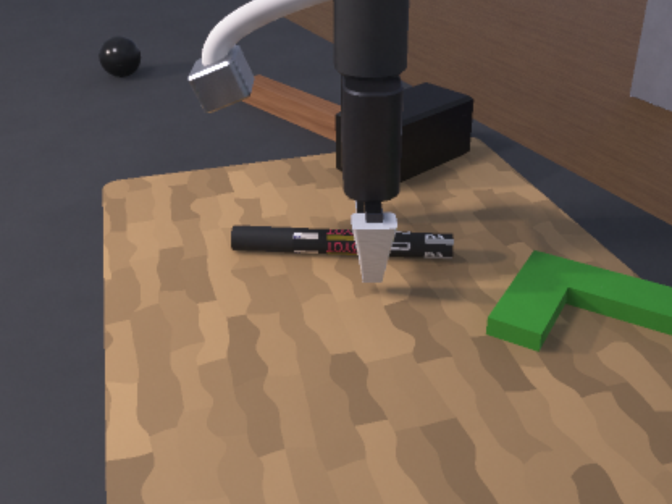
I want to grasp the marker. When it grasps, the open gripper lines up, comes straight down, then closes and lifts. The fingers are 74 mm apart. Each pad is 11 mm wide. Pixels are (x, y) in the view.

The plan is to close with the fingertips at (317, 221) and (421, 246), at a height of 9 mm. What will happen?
A finger hits the marker on the way in.
